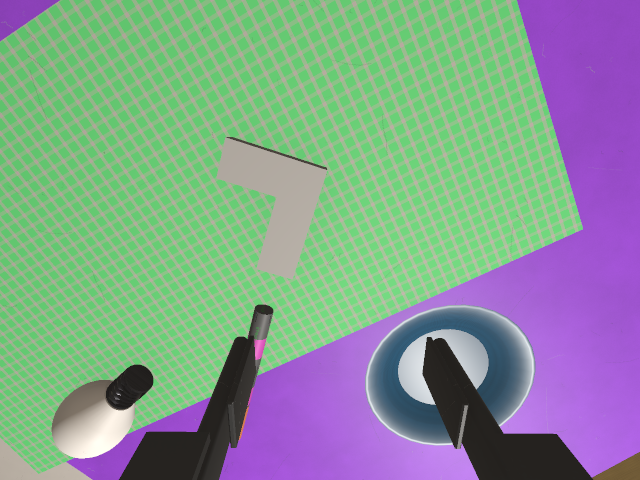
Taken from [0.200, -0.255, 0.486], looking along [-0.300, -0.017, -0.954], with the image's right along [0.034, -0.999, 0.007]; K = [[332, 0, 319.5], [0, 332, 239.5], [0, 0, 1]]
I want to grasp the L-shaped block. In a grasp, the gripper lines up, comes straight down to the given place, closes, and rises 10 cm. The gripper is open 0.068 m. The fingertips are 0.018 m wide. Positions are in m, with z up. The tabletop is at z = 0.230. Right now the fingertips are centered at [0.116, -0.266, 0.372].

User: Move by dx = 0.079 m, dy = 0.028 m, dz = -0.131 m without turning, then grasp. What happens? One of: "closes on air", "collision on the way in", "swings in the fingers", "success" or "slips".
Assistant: collision on the way in

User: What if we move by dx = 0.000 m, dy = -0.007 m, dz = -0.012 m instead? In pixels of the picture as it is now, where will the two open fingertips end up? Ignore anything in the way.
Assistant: [275, 337] and [431, 338]

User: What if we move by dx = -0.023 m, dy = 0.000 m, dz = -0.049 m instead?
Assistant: [271, 333] and [392, 334]

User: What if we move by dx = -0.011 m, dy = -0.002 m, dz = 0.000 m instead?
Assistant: [260, 377] and [425, 378]

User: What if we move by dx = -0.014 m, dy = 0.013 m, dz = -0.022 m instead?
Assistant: [236, 350] and [378, 351]

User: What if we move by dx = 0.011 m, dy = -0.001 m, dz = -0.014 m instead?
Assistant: [264, 312] and [420, 313]

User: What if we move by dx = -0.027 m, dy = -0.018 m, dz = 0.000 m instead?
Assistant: [298, 408] and [457, 409]

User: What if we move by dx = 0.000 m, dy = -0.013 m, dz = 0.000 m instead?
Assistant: [287, 354] and [455, 356]
